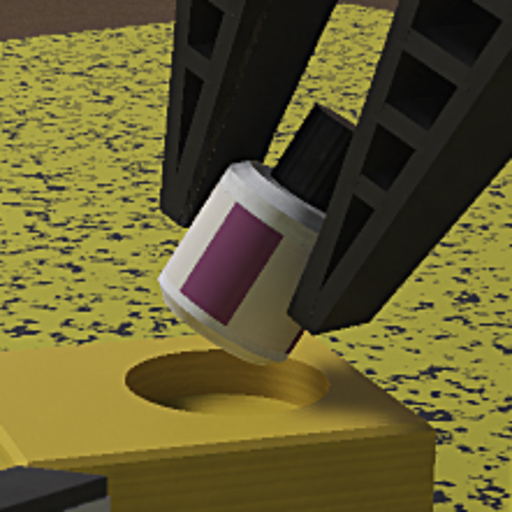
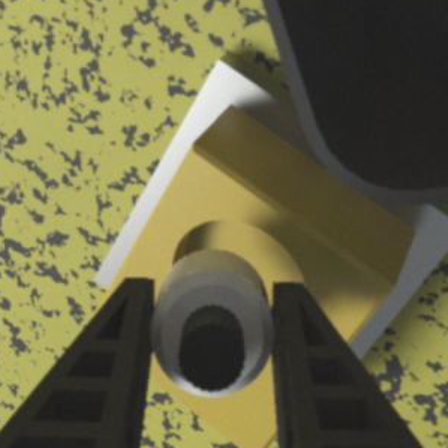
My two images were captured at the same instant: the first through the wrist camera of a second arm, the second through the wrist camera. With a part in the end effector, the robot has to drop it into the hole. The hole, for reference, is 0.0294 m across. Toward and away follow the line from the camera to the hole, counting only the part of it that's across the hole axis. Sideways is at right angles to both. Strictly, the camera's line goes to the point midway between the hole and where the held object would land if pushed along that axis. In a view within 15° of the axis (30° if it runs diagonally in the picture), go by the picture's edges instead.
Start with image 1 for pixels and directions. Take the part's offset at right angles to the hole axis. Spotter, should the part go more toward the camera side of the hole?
Yes

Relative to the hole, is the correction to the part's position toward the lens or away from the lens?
Toward the lens

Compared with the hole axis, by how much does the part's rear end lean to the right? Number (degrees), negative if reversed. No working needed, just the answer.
31

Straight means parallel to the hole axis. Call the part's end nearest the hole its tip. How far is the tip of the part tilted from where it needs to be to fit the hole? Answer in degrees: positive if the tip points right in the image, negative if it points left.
-31°

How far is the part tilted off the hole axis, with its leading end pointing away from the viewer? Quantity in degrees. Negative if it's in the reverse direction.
-3

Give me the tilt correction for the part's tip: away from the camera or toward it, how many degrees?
Away from the camera, 3°

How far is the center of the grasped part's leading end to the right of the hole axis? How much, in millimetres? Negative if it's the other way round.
-1.9

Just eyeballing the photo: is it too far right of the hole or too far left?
It's too far left.
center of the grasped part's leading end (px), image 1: [215, 329]
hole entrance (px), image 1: [227, 380]
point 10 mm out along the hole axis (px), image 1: [228, 313]
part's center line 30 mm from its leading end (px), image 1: [328, 153]
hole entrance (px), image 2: [237, 285]
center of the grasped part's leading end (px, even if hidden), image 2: [213, 302]
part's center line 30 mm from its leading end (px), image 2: [212, 348]
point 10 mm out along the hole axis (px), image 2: [218, 313]
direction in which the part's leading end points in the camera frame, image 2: [0.01, 0.08, 1.00]
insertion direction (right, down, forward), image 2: [0.39, -0.27, 0.88]
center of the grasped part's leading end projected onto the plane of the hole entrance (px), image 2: [226, 283]
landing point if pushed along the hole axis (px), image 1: [214, 377]

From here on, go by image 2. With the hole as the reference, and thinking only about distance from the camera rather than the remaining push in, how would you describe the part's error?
Further from the camera than the target

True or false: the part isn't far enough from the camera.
False

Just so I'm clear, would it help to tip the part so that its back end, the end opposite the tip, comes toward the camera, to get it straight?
No

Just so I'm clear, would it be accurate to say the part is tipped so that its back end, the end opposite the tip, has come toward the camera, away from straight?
Yes
